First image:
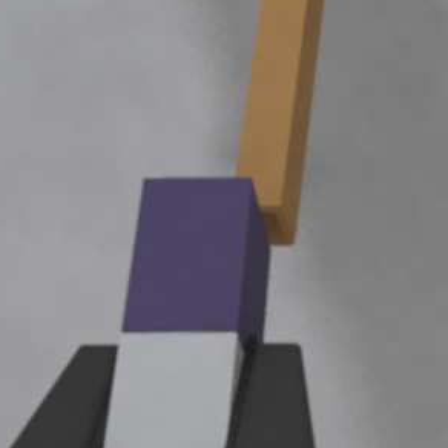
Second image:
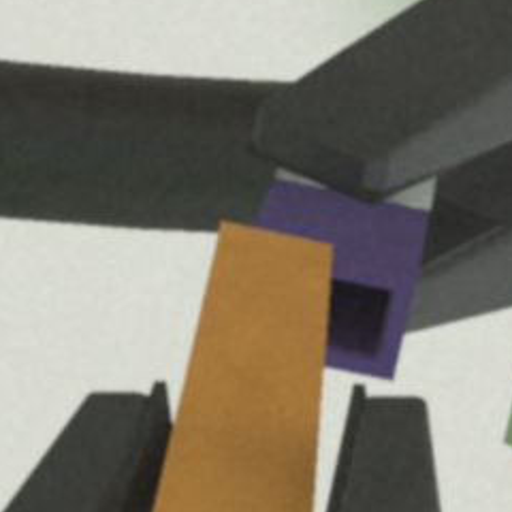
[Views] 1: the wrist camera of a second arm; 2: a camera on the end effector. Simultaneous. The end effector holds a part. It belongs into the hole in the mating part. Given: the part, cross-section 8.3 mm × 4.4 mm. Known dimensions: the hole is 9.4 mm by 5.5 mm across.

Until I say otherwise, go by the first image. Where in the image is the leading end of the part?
[263, 229]
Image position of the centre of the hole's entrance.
[210, 215]
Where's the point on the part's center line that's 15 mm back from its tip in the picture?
[282, 83]
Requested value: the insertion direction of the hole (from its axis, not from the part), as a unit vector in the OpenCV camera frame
[0.00, 0.83, -0.56]
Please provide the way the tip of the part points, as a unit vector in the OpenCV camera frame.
[-0.05, 0.87, -0.49]
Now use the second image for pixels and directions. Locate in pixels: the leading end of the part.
[270, 258]
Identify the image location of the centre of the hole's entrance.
[321, 311]
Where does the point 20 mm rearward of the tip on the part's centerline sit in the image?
[254, 367]
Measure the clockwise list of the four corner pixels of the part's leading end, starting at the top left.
[226, 225], [325, 246], [314, 290], [215, 269]
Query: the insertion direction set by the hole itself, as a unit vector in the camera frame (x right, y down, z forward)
[-0.04, -0.28, 0.96]
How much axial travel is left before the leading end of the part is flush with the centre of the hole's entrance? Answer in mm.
1 mm
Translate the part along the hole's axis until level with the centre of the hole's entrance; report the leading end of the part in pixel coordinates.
[272, 252]
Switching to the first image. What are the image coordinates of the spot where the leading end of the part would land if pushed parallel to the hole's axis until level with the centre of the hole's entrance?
[262, 239]
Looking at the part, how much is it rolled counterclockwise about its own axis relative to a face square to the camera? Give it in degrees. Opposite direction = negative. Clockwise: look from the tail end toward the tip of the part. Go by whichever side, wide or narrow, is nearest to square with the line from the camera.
-13
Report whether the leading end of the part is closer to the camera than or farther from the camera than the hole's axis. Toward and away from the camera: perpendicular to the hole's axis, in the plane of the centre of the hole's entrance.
farther
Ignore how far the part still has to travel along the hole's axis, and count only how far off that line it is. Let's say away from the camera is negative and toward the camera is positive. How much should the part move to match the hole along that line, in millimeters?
+4 mm
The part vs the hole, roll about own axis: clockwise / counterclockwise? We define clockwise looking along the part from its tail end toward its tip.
clockwise
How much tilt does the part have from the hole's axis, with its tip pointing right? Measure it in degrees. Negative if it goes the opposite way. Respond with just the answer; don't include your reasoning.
-2
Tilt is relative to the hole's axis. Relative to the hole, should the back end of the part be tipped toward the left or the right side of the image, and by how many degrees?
Toward the left side, 2 degrees
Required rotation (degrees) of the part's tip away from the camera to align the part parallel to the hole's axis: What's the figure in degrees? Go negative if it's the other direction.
-5
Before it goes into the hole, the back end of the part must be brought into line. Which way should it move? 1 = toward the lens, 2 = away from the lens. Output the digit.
2
